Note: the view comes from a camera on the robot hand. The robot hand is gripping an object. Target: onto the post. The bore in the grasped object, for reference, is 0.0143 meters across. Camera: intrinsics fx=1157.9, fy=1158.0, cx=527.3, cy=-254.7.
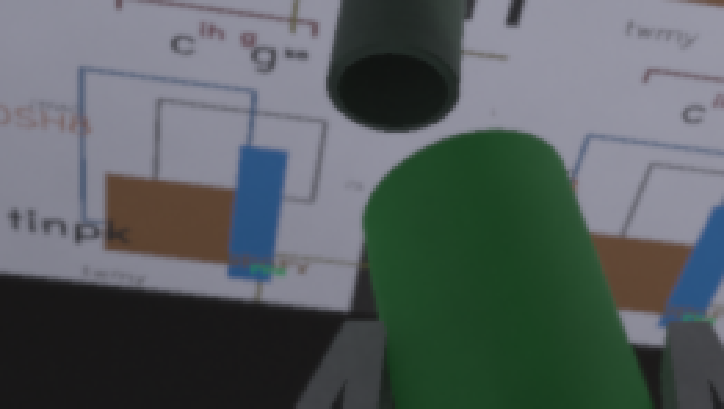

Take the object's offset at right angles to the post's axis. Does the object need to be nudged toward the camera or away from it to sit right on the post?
Toward it
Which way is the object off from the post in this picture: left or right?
right
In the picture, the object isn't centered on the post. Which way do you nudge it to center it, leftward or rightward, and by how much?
Leftward, 7.5 mm
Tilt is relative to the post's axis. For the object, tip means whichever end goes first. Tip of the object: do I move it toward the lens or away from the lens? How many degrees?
Toward the lens, 2°
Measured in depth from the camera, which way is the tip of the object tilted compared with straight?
Away from the camera
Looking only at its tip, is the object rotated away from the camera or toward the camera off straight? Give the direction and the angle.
Away from the camera, 2°
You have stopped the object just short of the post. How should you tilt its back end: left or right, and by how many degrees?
Left, 16°
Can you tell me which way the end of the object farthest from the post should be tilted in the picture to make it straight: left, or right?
Left
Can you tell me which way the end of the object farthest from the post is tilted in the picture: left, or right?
Right
